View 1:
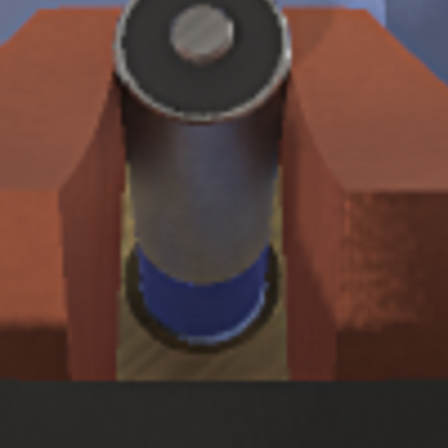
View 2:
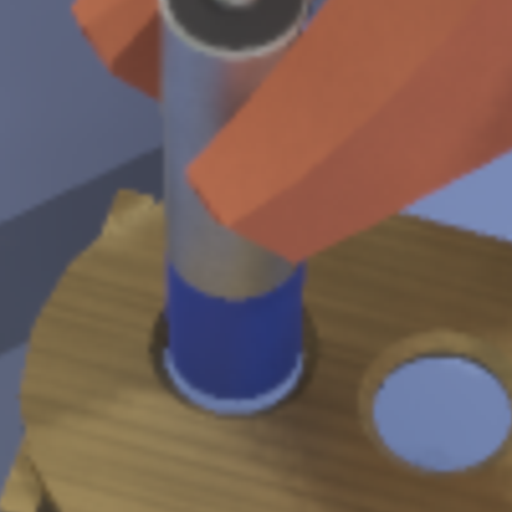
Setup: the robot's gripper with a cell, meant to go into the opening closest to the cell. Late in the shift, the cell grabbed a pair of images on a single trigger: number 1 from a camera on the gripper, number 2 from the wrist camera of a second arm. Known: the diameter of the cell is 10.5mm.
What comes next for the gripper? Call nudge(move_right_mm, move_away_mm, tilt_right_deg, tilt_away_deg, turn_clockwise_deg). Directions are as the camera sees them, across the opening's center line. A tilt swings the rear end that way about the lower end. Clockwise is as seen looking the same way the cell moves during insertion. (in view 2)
nudge(0.0, 0.0, 0, 0, 0)
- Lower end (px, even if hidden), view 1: x=202, y=278
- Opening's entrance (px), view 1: x=202, y=279
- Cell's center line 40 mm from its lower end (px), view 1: x=202, y=70
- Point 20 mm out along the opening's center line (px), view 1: x=202, y=192
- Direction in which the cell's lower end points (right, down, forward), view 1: [0.00, 0.41, 0.91]
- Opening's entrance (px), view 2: x=234, y=347
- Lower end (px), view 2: x=235, y=346
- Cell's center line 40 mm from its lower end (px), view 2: x=235, y=28
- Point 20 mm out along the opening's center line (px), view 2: x=234, y=198
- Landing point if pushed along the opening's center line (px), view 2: x=235, y=347
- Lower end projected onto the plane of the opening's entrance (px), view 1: x=202, y=279
